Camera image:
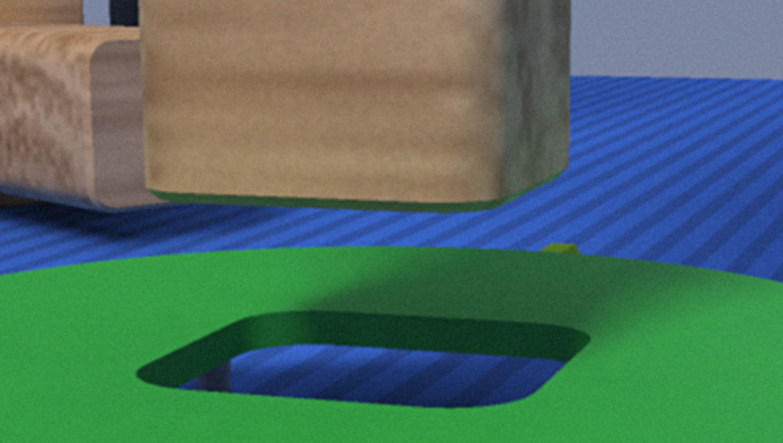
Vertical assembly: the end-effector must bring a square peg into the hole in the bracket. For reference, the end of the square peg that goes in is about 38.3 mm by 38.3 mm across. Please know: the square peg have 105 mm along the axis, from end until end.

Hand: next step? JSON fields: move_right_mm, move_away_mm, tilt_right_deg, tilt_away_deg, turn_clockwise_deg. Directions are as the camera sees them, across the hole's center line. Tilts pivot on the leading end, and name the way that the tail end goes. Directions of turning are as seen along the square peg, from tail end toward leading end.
{"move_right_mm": 0.6, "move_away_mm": 0.6, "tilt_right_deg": 0, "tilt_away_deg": 0, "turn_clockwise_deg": 0}
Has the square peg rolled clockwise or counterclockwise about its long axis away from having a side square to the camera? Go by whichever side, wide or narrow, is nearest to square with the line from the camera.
Clockwise
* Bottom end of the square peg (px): x=366, y=186
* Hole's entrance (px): x=372, y=353
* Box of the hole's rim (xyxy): [104, 306, 606, 414]
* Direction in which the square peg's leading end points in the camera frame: [0.00, 0.98, 0.22]
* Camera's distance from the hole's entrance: 20.2 cm
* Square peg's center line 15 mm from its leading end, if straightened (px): x=364, y=43
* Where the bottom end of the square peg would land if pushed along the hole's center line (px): x=367, y=354
